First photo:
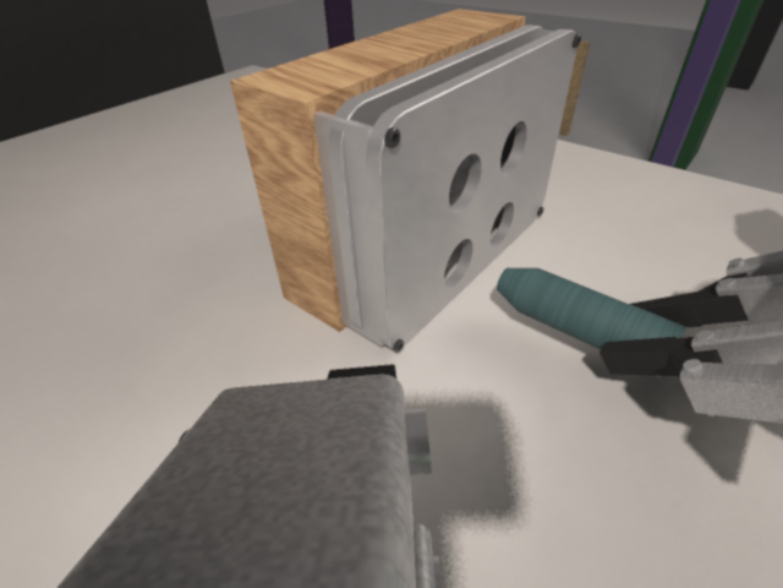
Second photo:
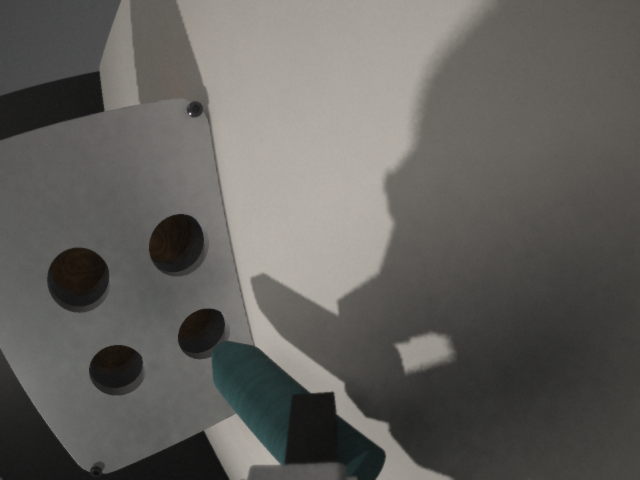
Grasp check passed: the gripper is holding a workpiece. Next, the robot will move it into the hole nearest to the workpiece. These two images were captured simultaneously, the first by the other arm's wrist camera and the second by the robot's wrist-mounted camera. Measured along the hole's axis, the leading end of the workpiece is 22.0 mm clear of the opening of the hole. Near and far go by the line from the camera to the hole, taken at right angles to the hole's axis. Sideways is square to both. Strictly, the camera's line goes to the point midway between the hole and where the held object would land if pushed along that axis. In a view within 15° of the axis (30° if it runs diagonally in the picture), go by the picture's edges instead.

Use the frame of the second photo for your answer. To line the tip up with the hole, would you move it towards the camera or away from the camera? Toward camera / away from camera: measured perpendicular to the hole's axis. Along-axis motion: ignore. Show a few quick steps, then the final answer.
The second photo: tip at (225, 354), hole at (204, 334)
The first photo: tip at (503, 279), hole at (458, 263)
Let g be the gap along the axis, d the offset away from the second photo's camera, and s the offset to the right in the second photo
s ≈ 1.0 mm
In the second photo it looks 10.6 mm out along the axis: 0.56 g + 0.83 d = 10.6
In the first photo it looks 20.9 mm out along the axis: 0.92 g - 0.19 d + 0.35 s = 20.9
Solving: g = 21.9 mm, d = -2.0 mm
=> away
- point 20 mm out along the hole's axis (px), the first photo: (496, 279)
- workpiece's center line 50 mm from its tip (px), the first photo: (615, 327)
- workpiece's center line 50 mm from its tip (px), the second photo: (303, 434)
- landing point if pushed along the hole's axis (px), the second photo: (203, 329)
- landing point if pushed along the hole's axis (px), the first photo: (461, 261)

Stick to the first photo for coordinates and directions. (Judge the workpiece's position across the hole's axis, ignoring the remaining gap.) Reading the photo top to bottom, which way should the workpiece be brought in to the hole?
Toward the bottom

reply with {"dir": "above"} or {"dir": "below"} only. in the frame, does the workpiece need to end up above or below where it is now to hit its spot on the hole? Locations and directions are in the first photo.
{"dir": "below"}
